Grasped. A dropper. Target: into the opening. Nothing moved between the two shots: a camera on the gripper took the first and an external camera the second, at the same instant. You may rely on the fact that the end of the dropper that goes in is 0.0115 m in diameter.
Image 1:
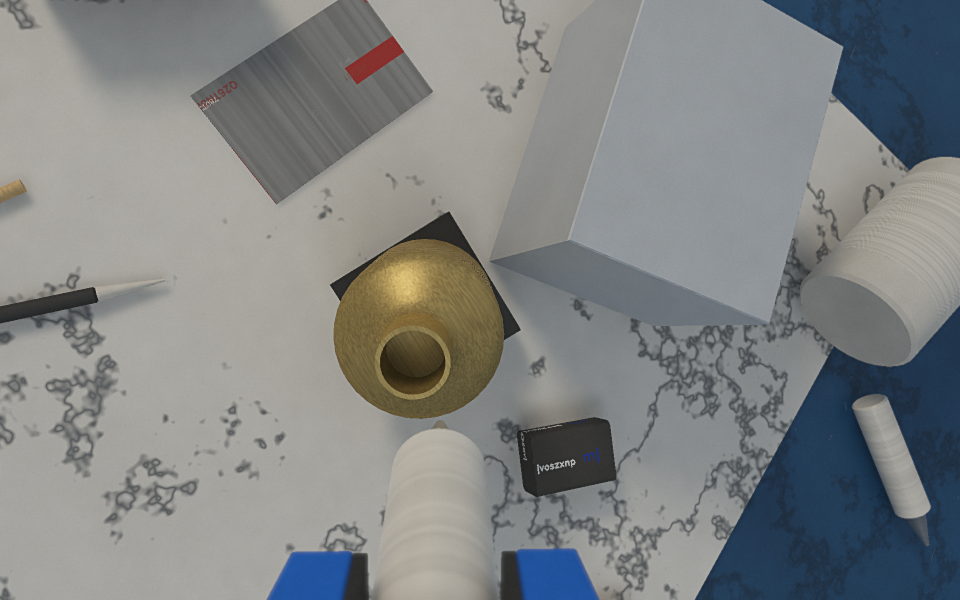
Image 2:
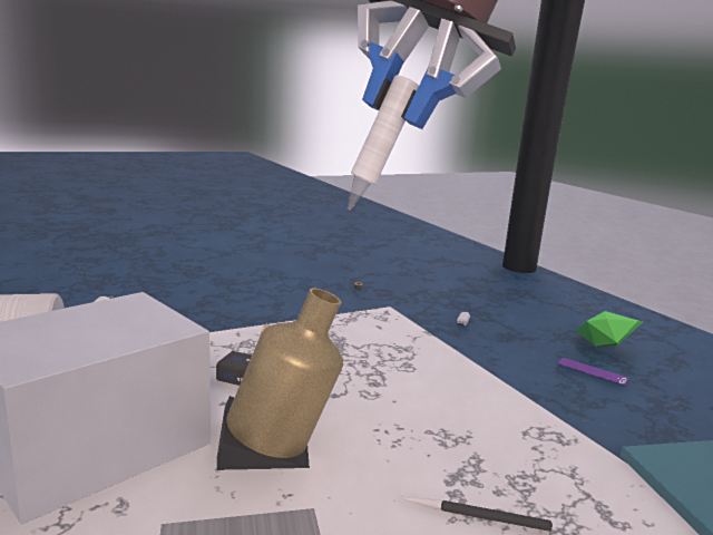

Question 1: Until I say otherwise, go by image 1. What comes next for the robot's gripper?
Tilt the dropper's rear end 6° up in the image, pivoting on its tip. Shift the dropper 9.0 mm left. Then push it straight in.
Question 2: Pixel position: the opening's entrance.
x=412, y=362
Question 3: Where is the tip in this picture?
x=440, y=425
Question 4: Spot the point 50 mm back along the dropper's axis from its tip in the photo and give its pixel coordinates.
x=436, y=557
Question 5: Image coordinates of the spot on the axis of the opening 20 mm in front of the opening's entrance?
x=408, y=379
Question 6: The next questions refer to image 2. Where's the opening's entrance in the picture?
x=325, y=296
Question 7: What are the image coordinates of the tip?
x=348, y=209
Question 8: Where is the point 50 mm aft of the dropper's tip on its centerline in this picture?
x=382, y=136
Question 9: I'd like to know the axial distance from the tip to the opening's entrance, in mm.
57.0 mm
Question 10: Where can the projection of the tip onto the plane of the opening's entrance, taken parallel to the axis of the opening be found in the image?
x=314, y=289
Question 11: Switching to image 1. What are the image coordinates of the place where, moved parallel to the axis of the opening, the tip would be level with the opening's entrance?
x=443, y=365
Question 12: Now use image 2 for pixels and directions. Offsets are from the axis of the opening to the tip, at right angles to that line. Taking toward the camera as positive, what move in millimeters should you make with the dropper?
3.7 mm
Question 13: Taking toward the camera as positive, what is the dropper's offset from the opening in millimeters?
-3.7 mm
